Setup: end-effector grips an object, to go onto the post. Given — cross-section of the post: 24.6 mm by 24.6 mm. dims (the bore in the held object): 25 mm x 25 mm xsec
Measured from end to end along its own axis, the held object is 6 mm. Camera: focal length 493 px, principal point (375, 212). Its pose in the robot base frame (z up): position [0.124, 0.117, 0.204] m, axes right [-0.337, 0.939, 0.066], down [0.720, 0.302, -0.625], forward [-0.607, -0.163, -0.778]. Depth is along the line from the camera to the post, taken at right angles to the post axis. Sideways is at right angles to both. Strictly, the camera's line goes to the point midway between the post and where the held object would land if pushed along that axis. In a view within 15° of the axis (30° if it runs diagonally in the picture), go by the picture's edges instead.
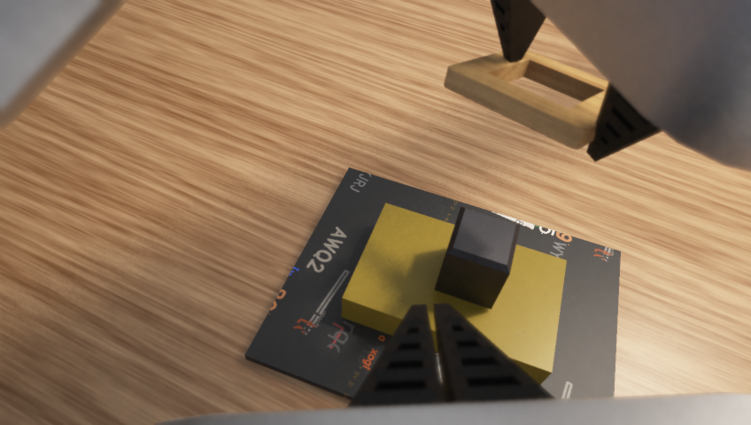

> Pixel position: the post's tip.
(485, 235)

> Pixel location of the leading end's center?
(540, 100)

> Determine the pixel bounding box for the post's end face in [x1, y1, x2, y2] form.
[453, 208, 516, 265]

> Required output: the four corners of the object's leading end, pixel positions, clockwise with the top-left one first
(440, 86), (513, 63), (635, 113), (576, 151)

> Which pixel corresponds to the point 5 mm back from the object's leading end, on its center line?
(546, 83)

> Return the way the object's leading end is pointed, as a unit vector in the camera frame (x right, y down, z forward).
[-0.16, 0.79, 0.59]

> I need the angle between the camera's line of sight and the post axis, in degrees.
39

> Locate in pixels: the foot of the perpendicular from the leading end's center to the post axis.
(537, 107)

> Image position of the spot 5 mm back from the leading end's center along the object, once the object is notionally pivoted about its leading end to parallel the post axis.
(545, 85)

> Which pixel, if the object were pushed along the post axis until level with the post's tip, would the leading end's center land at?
(487, 228)

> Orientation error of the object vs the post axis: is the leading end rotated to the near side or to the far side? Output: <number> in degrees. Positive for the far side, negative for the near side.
-15

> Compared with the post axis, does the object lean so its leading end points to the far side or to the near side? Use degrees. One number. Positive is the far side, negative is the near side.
-15

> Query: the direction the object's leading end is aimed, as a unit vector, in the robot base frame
[0.27, 0.00, -0.96]

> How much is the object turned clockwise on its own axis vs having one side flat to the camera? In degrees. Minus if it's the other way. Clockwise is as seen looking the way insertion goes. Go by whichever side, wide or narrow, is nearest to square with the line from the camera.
+20

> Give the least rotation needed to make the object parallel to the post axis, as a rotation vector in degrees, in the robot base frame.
[0, 15, 0]

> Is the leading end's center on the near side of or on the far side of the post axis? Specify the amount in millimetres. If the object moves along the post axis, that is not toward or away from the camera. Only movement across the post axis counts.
3.7 mm to the far side

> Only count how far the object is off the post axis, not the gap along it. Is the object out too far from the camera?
Yes

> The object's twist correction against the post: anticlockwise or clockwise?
The twist correction is anticlockwise.

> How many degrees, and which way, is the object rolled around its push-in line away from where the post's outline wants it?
25° clockwise.

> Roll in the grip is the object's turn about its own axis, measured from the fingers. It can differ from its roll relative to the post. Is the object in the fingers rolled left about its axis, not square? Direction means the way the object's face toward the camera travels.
no
